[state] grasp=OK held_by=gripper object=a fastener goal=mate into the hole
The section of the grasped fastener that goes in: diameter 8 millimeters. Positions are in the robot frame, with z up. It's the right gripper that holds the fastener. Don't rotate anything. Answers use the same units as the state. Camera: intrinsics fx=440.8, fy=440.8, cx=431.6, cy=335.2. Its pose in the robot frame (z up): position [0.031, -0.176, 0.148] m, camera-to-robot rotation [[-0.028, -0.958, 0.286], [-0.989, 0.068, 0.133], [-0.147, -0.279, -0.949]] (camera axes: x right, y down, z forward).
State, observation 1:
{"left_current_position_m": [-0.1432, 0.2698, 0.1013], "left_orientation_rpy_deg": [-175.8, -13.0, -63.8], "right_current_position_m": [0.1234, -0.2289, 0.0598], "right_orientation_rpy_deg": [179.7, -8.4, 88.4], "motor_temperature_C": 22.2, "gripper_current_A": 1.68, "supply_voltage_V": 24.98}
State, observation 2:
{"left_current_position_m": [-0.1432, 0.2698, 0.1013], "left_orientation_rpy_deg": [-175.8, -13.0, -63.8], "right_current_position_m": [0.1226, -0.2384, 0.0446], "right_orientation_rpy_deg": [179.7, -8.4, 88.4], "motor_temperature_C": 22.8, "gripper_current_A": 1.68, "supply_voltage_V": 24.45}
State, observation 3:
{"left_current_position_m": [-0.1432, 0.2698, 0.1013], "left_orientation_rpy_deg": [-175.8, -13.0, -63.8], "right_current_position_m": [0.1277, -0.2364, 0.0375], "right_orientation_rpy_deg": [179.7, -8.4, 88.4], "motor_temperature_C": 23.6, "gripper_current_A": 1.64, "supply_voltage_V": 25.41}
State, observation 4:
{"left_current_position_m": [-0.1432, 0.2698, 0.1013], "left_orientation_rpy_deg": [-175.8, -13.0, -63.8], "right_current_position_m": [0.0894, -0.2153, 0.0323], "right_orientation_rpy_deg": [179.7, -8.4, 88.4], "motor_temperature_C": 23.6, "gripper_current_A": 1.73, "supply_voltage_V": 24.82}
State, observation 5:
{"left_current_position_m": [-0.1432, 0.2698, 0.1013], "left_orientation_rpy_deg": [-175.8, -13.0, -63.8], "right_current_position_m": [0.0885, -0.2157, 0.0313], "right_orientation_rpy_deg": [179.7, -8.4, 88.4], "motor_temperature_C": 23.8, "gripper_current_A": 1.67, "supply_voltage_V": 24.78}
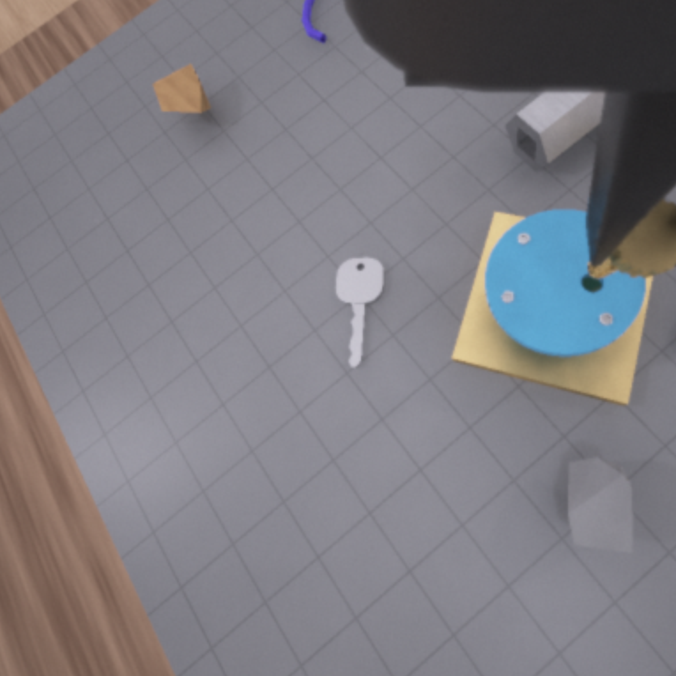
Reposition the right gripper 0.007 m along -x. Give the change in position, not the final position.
[-0.0070, 0.0000, 0.0000]
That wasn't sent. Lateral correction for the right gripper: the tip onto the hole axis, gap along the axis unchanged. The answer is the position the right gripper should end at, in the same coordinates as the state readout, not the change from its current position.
[0.0908, -0.2176, 0.0313]
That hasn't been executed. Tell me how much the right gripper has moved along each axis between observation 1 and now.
[-0.0349, 0.0132, -0.0285]
